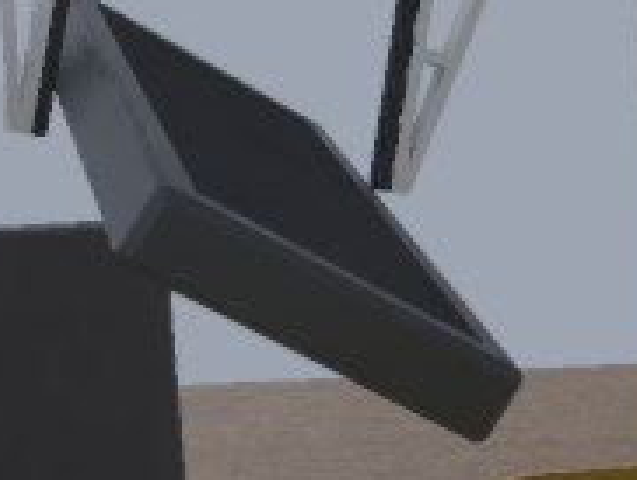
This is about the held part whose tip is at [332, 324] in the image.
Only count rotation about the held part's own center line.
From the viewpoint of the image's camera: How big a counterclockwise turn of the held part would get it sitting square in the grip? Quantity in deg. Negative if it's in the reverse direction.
18.7

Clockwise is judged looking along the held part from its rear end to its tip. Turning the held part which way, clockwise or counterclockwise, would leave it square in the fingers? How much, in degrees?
Clockwise, 18.7 degrees

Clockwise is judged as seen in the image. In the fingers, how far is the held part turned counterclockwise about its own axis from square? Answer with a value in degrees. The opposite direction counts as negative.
-18.7

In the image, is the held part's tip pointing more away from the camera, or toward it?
Toward
